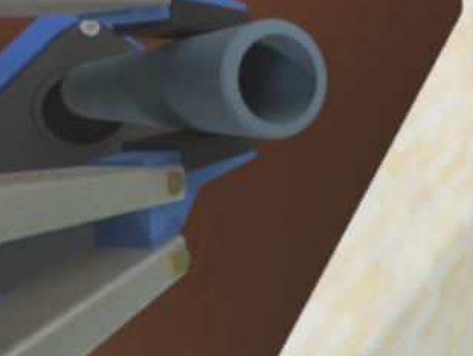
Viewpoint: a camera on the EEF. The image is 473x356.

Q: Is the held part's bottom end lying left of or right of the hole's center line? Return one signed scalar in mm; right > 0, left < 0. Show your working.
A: Leading end at (95, 90), hole at (87, 108)
Gap along the axis ≈ 3.5 mm
Pushed straight in, it lands at (93, 90)
Its miss has a component of 5.7 px right
Scale that way ≈ 2.96 px/mm
Offset = 5.7 / 2.96 = 1.9 mm
So: 1.9
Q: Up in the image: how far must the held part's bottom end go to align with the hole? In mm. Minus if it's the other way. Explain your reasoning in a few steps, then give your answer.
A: Leading end at (95, 90), hole at (87, 108)
Gap along the axis ≈ 3.5 mm
Pushed straight in, it lands at (93, 90)
Its miss has a component of 18.1 px up in the image
Scale that way ≈ 2.49 px/mm
Offset = 18.1 / 2.49 = 7.3 mm
So: -7.3
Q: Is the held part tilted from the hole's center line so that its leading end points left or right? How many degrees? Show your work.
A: Leading end at (95, 90)
50 mm back along its center line: (135, 87)
If it were straight, that would be at (135, 87)
The difference has a component of 0.0 px left
At about 3.5 px/mm, that's 0.0 / 3.5 = 0.0 mm
Its rear end leans asin(0.0 / 50) = 0° that way
So: 0°
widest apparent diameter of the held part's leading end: 66 px
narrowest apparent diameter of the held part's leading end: 56 px
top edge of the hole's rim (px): (88, 73)
